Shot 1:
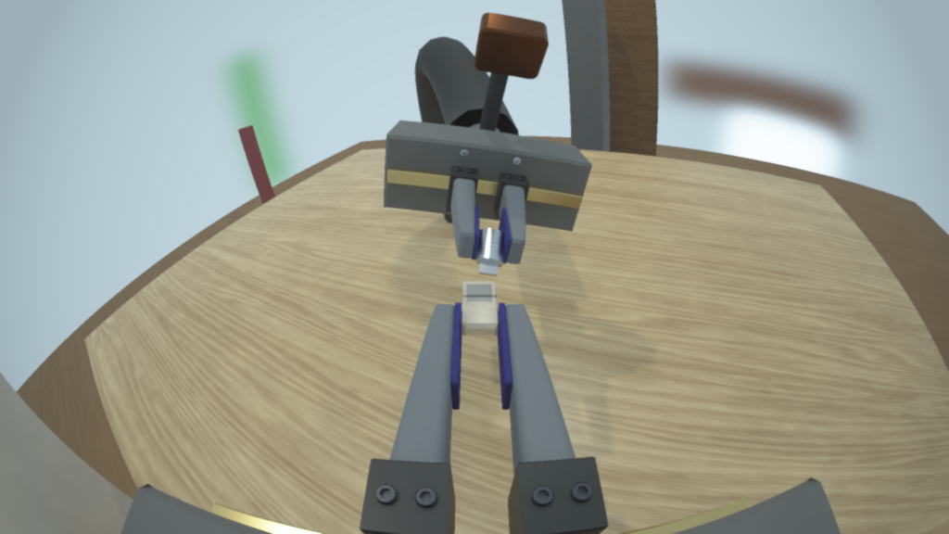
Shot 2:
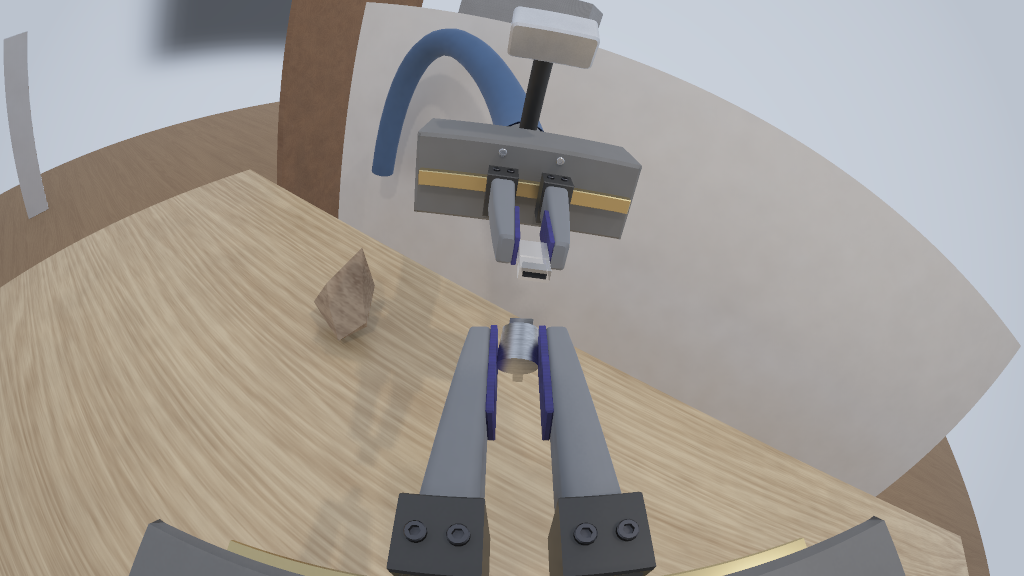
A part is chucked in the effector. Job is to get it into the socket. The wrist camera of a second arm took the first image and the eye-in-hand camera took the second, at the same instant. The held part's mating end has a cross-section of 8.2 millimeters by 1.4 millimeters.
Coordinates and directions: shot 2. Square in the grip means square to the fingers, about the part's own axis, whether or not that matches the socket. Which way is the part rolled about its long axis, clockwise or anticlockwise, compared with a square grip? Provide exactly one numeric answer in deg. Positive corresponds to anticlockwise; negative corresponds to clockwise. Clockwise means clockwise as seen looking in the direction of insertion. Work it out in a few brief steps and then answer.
Across its leading end, its midline runs from (510, 319) to (532, 320)
Square in the fingers, that would run from (510, 319) to (532, 320)
So it's rolled about 0°
Answer: 0
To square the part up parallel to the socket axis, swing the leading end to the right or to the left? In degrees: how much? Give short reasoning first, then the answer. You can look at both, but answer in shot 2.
Leading end at (521, 319)
20 mm back along its center line: (518, 350)
If it were straight, that would be at (522, 360)
The difference has a component of 3.8 px to the left
At about 3.21 px/mm, that's 3.8 / 3.21 = 1.2 mm
Its rear end leans asin(1.2 / 20) = 3° that way, so its leading end points to the right
Answer: 3° left
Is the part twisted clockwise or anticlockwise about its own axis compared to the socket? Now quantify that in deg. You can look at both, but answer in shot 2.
8° anticlockwise
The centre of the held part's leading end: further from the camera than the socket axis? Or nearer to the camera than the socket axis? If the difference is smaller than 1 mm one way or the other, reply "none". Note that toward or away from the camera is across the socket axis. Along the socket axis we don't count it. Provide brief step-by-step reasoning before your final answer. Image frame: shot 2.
Shot 2: leading end at (521, 319), socket at (534, 275)
Shot 1: leading end at (487, 274), socket at (479, 286)
Let g be the gap along the axis, d the offset away from shot 2's camera, and s the offset to the right in shot 2
s ≈ -5.6 mm
In shot 2 it looks 15.3 mm out along the axis: 0.55 g + 0.84 d + 0.03 s = 15.3
In shot 1 it looks 5.4 mm out along the axis: 0.62 g - 0.77 d + 0.19 s = 5.4
Solving: g = 18.4 mm, d = 6.4 mm
Answer: Further
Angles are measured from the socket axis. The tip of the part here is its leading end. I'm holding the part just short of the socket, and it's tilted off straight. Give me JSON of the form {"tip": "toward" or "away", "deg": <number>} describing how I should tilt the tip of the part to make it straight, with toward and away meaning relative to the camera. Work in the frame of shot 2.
{"tip": "toward", "deg": 11}
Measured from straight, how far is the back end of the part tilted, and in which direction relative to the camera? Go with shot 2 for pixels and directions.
11°, toward the camera
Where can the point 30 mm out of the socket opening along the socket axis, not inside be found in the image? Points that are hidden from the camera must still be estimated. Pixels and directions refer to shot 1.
(478, 245)
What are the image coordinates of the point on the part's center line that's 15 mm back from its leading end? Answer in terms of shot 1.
(490, 251)
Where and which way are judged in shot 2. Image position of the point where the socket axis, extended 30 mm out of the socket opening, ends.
(538, 326)
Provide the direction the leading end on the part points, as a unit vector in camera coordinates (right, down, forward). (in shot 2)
[0.08, -0.41, 0.91]
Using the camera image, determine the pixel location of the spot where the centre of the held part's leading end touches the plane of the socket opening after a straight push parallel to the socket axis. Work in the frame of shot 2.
(520, 289)
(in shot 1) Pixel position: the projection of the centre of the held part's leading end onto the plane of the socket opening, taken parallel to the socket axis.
(489, 301)
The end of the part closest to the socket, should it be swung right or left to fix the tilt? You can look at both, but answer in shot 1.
It should be swung right.
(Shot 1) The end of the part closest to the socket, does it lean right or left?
It leans left.
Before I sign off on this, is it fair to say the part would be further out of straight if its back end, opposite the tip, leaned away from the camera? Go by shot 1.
No
